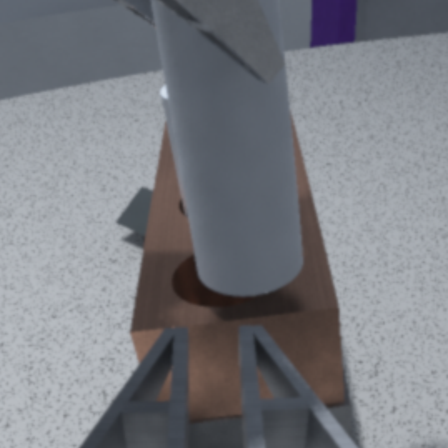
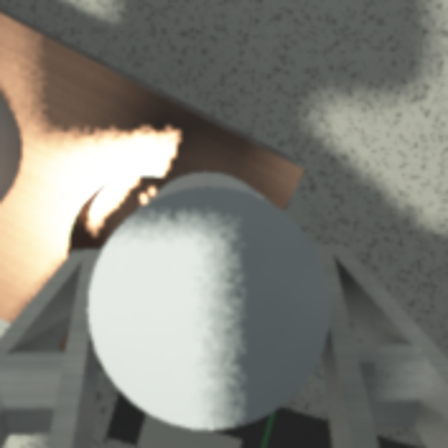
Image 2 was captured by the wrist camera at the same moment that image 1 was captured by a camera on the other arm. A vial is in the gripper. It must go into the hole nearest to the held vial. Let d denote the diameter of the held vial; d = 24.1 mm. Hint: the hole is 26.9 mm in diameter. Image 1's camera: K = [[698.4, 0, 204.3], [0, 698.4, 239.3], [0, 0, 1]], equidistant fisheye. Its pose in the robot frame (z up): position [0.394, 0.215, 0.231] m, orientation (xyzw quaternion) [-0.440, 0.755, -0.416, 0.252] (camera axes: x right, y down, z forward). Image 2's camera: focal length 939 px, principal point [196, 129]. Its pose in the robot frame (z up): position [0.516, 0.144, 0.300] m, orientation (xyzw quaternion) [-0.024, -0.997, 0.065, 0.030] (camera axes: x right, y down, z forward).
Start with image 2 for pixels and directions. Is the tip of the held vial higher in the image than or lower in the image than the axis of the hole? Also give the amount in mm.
Higher, 2.0 mm

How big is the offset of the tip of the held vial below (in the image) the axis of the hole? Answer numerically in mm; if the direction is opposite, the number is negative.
-2.0

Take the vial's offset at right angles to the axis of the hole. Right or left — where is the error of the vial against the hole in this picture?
Right

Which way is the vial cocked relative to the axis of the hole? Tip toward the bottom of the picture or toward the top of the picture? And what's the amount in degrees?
Down, 1 degree

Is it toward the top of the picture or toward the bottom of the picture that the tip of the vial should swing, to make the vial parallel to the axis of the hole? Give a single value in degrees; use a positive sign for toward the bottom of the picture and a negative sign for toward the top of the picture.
-1
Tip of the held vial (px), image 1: [250, 267]
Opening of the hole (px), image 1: [225, 273]
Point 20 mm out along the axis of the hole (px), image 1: [212, 203]
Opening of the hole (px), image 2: [142, 250]
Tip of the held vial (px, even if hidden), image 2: [206, 243]
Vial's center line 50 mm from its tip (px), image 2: [208, 286]
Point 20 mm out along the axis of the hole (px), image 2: [134, 266]
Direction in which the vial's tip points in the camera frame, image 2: [0.01, 0.02, 1.00]
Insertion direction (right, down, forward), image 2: [0.01, 0.00, 1.00]
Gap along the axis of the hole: 6.9 mm
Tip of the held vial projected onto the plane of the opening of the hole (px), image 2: [206, 239]
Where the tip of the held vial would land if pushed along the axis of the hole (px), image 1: [254, 291]

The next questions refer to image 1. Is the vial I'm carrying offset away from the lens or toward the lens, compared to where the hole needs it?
It's offset toward the lens.

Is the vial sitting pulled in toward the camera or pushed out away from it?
Pulled in toward the camera, 9.5 mm.
